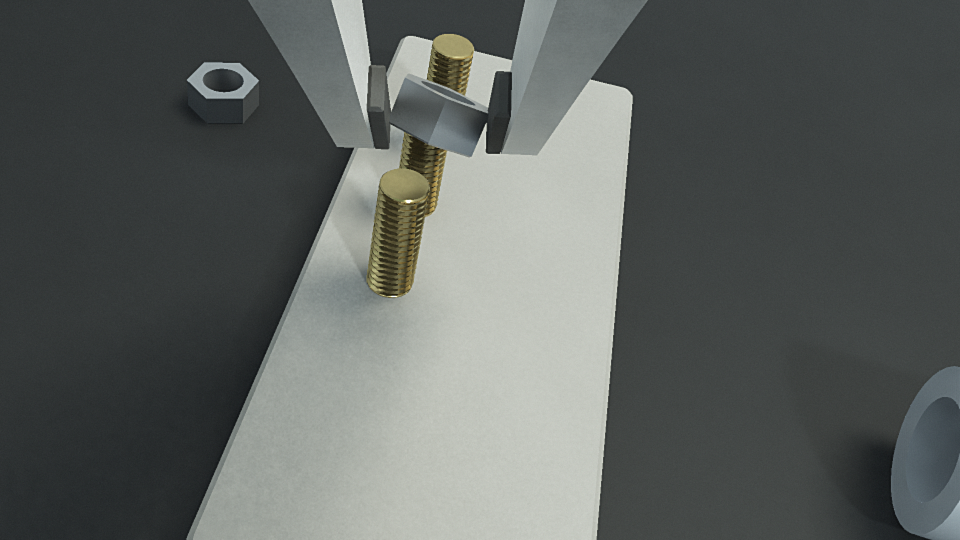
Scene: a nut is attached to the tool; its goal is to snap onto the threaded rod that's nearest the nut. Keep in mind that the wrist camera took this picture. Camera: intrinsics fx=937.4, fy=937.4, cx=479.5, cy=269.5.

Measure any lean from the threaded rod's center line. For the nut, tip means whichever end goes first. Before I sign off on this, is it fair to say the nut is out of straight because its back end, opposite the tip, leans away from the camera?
Yes

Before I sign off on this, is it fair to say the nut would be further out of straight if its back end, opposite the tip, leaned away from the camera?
Yes

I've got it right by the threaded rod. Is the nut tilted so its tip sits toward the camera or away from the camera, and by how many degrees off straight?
Tip toward the camera, 29°

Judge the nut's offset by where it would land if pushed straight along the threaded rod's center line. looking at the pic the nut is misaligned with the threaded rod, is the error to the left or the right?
to the right

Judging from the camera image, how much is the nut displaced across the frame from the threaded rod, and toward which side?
3 mm toward the right

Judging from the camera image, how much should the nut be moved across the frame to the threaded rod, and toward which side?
3 mm toward the left

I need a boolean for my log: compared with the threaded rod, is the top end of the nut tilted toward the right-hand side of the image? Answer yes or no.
yes

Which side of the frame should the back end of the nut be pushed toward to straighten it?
Left

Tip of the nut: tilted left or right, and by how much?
Left by 13°
